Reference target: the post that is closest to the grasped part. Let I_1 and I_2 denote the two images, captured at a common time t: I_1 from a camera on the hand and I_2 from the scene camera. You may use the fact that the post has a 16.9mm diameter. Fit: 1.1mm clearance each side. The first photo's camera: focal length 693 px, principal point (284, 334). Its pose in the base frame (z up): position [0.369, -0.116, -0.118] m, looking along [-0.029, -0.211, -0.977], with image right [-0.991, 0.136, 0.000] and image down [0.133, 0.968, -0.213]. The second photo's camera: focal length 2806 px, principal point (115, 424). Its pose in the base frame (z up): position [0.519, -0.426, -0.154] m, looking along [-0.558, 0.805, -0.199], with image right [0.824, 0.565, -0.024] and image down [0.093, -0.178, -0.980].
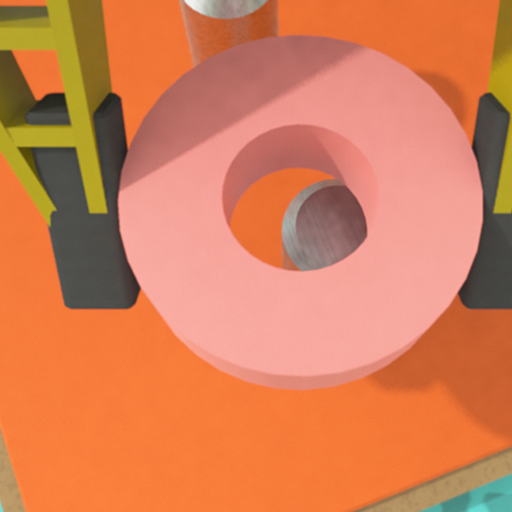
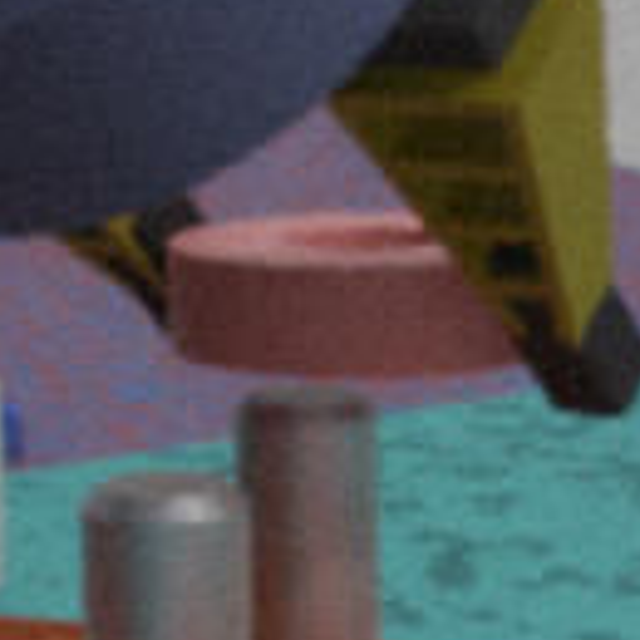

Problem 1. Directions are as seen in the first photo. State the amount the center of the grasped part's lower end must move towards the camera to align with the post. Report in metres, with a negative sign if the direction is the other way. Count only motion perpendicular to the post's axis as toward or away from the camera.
-0.0040
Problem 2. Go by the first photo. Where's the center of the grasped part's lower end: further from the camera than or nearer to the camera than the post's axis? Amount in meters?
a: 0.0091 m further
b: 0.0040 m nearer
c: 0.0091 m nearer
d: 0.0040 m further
b
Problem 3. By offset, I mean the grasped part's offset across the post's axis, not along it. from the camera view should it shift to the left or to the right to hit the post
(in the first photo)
to the right
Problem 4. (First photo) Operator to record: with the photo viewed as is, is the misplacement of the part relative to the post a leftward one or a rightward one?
Leftward
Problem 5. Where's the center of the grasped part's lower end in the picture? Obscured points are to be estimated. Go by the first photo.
(298, 231)
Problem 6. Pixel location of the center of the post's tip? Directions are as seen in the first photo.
(338, 225)
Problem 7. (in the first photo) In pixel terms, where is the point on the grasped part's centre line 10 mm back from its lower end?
(300, 203)
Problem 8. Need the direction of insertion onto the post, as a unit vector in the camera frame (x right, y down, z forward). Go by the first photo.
[0.00, 0.21, 0.98]
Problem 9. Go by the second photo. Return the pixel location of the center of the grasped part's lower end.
(364, 344)
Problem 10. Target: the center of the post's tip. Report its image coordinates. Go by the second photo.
(305, 394)
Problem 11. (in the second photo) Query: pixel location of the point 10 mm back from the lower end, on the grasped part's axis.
(363, 257)
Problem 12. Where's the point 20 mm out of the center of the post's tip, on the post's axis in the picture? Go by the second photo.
(303, 222)
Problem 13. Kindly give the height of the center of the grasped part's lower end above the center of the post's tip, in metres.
0.0060 m
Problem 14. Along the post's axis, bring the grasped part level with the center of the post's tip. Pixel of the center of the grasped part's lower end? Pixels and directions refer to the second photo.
(364, 396)
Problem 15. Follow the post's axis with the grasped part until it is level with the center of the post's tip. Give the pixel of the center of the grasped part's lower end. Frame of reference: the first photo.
(297, 246)
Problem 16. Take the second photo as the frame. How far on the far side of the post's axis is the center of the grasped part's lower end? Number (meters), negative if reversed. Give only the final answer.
-0.0012
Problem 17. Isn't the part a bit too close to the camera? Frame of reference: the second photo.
Yes
